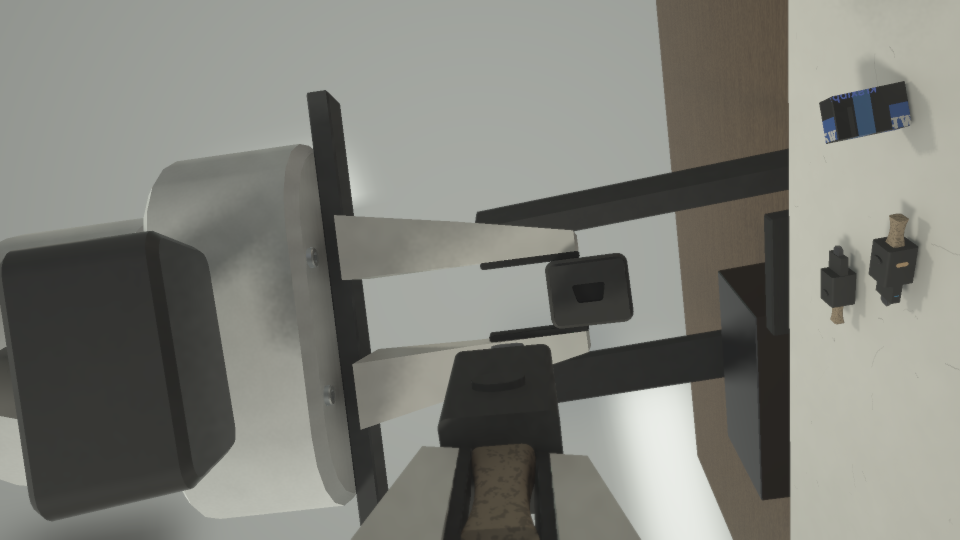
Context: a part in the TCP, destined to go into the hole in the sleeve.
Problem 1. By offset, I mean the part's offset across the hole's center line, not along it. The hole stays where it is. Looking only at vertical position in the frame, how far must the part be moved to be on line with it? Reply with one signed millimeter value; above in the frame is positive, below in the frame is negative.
+12.7 mm
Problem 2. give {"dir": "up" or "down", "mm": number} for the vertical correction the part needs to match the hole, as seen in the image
{"dir": "up", "mm": 12.7}
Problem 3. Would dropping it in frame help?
No
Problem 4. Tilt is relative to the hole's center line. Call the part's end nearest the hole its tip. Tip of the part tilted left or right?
Left
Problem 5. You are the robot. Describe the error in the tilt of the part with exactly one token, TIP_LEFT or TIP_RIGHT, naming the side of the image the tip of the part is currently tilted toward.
TIP_LEFT
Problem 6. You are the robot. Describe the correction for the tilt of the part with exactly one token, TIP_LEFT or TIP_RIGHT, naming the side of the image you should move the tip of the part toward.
TIP_RIGHT
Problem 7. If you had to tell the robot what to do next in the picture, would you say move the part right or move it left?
I'd say move it right.
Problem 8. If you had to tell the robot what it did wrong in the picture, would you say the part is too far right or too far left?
I'd say it's too far left.
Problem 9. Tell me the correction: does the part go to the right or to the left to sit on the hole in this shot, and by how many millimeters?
To the right, 18.5 millimeters
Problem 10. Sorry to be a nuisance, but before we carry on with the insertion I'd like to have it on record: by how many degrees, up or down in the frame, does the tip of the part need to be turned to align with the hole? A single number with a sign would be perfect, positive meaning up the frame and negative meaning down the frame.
-14°
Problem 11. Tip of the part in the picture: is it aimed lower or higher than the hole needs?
higher
